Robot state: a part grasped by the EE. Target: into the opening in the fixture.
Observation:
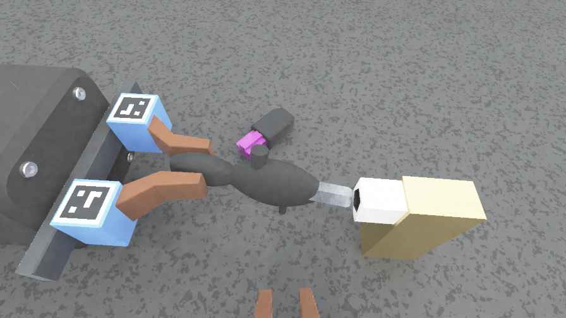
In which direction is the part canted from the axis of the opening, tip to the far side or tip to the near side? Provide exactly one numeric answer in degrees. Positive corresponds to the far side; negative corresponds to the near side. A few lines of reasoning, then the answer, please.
If it were straight, the part would be seen about 75° from end-on
It's seen about 79° from end-on
Its back end leans 79 - 75 = 4° to the far side, so its tip points to the near side
=> -4
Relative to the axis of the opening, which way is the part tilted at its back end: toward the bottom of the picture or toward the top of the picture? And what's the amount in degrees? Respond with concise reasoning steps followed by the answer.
Tip at (350, 198)
50 mm back along its center line: (228, 174)
If it were straight, that would be at (224, 188)
The difference has a component of 14.7 px toward the top of the picture
At about 2.5 px/mm, that's 14.7 / 2.5 = 5.9 mm
Its back end leans asin(5.9 / 50) = 7° that way, so its tip points toward the bottom of the picture
=> Up, 7 degrees
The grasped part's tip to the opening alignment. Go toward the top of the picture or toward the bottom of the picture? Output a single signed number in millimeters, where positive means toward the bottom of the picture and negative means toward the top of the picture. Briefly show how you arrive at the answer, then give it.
Tip at (350, 198), opening at (356, 199)
Gap along the axis ≈ 1.8 mm
Pushed straight in, it lands at (354, 198)
Its miss has a component of 1.0 px toward the top of the picture
Scale that way ≈ 2.57 px/mm
Offset = 1.0 / 2.57 = 0.4 mm
=> 0.4
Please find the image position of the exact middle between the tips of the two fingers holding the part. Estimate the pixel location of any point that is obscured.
(208, 169)
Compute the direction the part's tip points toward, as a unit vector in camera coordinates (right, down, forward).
[0.98, 0.19, -0.07]
